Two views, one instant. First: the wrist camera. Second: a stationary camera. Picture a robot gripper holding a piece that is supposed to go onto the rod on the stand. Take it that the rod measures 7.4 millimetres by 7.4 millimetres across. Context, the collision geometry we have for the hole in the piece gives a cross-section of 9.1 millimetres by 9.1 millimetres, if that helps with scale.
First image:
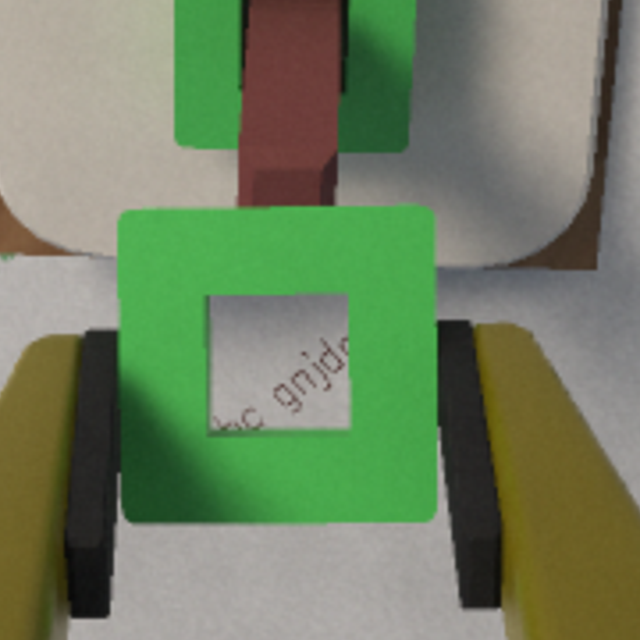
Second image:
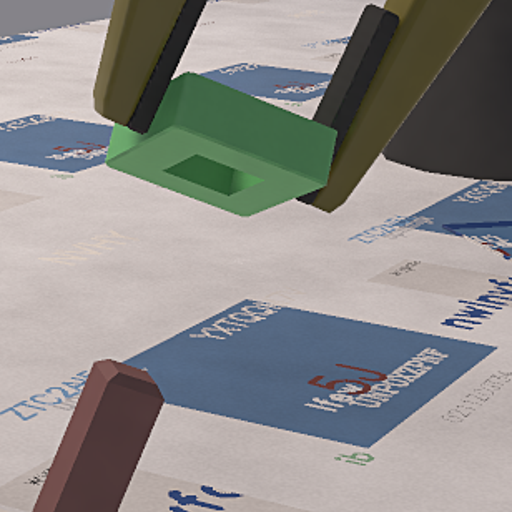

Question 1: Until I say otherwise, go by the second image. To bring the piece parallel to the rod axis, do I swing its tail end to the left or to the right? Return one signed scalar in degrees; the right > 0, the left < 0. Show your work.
Leading end at [212, 175]
10 mm back along its center line: [230, 97]
If it were straight, that would be at [246, 96]
The difference has a component of 14.4 px to the left
At about 8.56 px/mm, that's 14.4 / 8.56 = 1.7 mm
Its tail end leans asin(1.7 / 10) = 10° that way, so its leading end points to the right
Final answer: 10
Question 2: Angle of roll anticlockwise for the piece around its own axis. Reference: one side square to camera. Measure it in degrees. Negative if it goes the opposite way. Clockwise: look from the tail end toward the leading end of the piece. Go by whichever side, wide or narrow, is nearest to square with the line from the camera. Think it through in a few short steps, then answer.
Across its leading end, its midline runs from [136, 146] to [286, 203]
Square to the camera, that would run from [128, 156] to [296, 194]
So it's rolled about 24° anticlockwise
Final answer: 24
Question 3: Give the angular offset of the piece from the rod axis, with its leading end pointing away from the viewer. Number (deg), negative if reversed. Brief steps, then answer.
If it were straight, the piece would be seen about 84° from end-on
It's seen about 109° from end-on
Its tail end leans 109 - 84 = 25° away from the viewer, so its leading end points toward the viewer
Final answer: -25
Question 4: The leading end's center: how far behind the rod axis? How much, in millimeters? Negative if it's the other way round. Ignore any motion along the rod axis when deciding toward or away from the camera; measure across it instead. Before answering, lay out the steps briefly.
The second image: leading end at [212, 175], rod at [132, 371]
The first image: leading end at [280, 359], rod at [286, 199]
Let g be the gap along the axis, d the offset away from the second image's camera, and s the offset to the right in the second image
s ≈ -0.2 mm
In the second image it looks 24.7 mm out along the axis: 0.98 g + 0.22 d = 24.7
In the first image it looks 10.6 mm out along the axis: 0.45 g - 0.84 d + 0.29 s = 10.6
Solving: g = 25.0 mm, d = 0.7 mm
Final answer: 0.7
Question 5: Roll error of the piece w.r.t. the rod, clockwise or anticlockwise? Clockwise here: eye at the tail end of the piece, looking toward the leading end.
Anticlockwise
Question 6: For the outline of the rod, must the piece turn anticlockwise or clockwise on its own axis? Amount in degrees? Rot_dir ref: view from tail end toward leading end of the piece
2° clockwise
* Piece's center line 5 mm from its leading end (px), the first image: [277, 364]
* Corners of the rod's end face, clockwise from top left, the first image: [253, 168], [321, 169], [319, 230], [252, 228]
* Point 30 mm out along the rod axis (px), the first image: [277, 409]
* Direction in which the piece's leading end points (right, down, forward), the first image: [0.07, -0.07, 0.99]
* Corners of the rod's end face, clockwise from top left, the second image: [109, 358], [146, 371], [157, 384], [118, 372]
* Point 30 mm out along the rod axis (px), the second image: [230, 137]
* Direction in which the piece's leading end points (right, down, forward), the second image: [-0.21, 0.94, -0.26]
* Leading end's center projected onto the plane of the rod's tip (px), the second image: [131, 369]
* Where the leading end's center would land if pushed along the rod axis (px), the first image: [287, 189]
